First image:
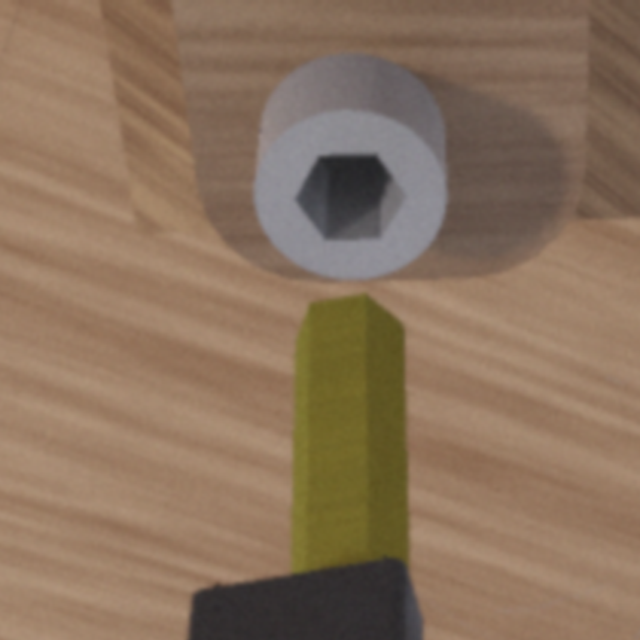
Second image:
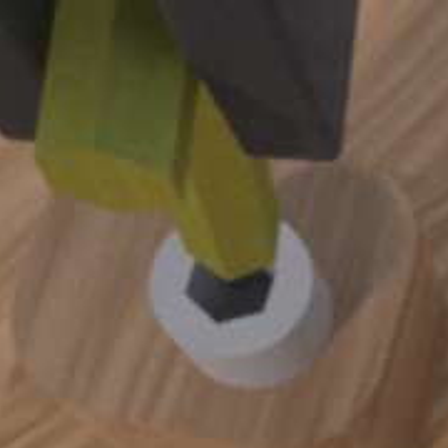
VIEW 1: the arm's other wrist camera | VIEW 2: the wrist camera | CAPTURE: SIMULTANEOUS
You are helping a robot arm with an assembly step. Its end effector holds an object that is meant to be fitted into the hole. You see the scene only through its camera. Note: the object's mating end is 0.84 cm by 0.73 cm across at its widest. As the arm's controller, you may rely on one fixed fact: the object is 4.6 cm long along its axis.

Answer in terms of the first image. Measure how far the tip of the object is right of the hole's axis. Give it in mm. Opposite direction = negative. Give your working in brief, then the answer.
Leading end at [349, 327], hole at [350, 197]
Gap along the axis ≈ 11.6 mm
Pushed straight in, it lands at [352, 239]
Its miss has a component of 3.6 px right
Scale that way ≈ 12.82 px/mm
Offset = 3.6 / 12.82 = 0.3 mm
=> 0.3
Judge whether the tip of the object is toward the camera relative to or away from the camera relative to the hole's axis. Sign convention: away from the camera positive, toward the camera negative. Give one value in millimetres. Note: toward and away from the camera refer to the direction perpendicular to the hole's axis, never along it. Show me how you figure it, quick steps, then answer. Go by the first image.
The first image: leading end at [349, 327], hole at [350, 197]
The second image: leading end at [234, 236], hole at [231, 281]
Let g be the gap along the axis, d the offset away from the first image's camera, and s the offset to the right in the first image
s ≈ 0.3 mm
In the first image it looks 9.3 mm out along the axis: 0.53 g + 0.85 d = 9.3
In the second image it looks 2.8 mm out along the axis: 0.46 g - 0.73 d + 0.51 s = 2.8
Solving: g = 11.6 mm, d = 3.7 mm
=> 3.7
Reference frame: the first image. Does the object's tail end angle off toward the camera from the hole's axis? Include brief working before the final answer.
If it were straight, the object would be seen about 36° from end-on
It's seen about 44° from end-on
Its tail end leans 44 - 36 = 8° away from the camera, so its leading end points toward the camera
=> no
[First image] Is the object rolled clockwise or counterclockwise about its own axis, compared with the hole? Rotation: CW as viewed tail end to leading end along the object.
counterclockwise
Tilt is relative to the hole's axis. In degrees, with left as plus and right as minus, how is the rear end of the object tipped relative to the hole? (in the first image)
-2°
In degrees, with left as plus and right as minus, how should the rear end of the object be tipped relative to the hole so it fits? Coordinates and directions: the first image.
+2°
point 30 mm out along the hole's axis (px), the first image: [341, 445]
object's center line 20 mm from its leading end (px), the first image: [349, 535]
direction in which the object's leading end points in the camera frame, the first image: [-0.02, -0.83, 0.55]
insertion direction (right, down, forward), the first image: [0.00, -0.74, 0.67]
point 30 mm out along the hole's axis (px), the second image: [115, 116]
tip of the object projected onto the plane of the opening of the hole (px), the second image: [269, 291]
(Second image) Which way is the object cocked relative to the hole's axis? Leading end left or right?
left
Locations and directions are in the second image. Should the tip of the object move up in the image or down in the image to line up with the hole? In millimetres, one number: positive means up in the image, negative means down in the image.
0.9
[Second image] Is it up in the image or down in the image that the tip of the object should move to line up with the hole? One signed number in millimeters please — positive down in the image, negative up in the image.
-0.9
